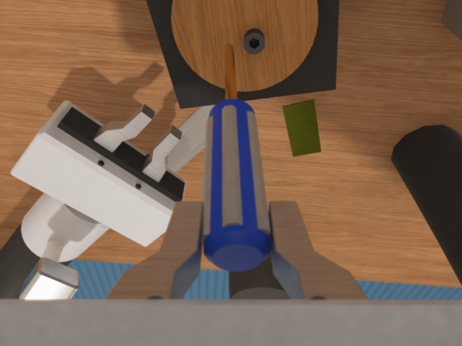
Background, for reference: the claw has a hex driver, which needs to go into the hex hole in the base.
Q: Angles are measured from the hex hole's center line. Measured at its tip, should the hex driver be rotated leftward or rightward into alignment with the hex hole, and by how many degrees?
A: Rightward, 4°
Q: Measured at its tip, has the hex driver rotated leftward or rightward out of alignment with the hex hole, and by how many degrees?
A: Leftward, 4°
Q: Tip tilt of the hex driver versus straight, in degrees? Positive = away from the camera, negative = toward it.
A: -2°
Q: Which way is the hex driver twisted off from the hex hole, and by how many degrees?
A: Clockwise, 9°
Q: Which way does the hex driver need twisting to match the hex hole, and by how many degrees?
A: Counterclockwise, 9°
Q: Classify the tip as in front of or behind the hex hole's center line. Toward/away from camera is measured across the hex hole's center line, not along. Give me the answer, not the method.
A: Behind
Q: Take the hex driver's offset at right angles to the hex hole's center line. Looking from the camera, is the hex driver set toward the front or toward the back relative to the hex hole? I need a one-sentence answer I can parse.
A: It is set toward the back.
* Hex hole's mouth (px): (254, 44)
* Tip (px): (229, 47)
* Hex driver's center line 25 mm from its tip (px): (229, 66)
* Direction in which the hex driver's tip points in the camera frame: [-0.02, -0.70, 0.71]
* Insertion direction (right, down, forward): [0.04, -0.68, 0.73]
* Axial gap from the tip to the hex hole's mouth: 0.0019 m
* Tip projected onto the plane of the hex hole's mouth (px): (229, 46)
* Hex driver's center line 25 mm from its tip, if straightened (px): (227, 64)
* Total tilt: 4°
